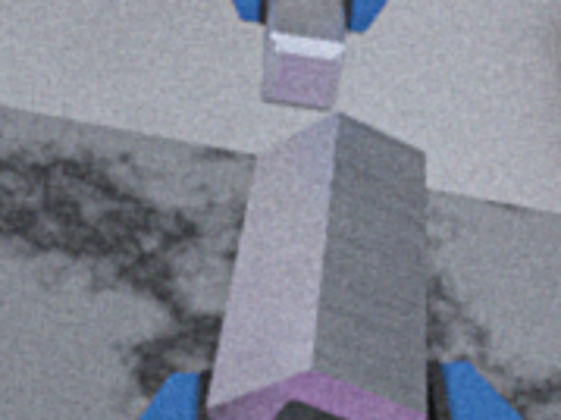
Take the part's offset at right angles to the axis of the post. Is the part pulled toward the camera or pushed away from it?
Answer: pushed
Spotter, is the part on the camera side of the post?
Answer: No
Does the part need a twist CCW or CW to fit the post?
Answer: It needs a 17° twist CCW.
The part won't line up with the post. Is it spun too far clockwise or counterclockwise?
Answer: It's spun 17° too far clockwise.
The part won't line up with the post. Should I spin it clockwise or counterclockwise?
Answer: Spin it 17° counterclockwise.
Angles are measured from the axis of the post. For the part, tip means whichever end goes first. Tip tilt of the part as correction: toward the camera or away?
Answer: As correction, the tip should be tilted 4° away from the camera.
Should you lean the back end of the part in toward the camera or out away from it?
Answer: toward
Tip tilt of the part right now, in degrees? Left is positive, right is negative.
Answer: -5°
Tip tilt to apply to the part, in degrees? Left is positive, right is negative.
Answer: +5°
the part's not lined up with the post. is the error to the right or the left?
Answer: to the right
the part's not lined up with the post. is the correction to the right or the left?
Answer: to the left
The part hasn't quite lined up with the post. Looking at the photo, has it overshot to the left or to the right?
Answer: It has overshot to the right.
